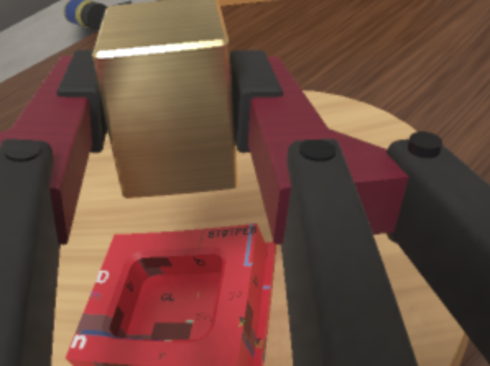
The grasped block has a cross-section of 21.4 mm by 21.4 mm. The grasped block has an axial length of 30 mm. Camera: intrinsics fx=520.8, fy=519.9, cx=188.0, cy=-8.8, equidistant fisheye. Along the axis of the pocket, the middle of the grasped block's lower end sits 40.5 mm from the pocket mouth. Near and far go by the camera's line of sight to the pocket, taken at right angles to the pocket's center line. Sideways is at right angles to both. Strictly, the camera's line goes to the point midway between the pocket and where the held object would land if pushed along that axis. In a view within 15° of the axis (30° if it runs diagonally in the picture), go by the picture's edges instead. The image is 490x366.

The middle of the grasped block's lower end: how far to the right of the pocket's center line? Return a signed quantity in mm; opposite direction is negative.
17.1
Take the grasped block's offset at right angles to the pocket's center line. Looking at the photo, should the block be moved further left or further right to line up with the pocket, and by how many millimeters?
Further left, 17.1 mm
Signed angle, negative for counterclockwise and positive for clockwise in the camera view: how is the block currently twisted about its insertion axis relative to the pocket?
-14°
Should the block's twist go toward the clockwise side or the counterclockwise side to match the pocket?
clockwise
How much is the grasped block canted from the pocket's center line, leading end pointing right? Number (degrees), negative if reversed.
-13
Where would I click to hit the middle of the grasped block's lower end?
[179, 161]
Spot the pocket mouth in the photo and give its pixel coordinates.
[164, 292]
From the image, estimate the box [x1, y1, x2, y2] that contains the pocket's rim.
[103, 249, 223, 336]
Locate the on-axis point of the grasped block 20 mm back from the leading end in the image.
[167, 73]
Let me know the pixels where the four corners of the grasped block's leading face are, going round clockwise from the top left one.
[131, 136], [225, 127], [235, 188], [125, 198]
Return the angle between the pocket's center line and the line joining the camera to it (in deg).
42
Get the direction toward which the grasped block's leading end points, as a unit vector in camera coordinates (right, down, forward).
[0.10, 0.94, 0.33]
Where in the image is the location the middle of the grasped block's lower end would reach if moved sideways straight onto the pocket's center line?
[94, 181]
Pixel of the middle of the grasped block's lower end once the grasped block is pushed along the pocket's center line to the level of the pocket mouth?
[236, 277]
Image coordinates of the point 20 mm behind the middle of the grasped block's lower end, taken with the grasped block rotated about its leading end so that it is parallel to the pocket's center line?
[141, 79]
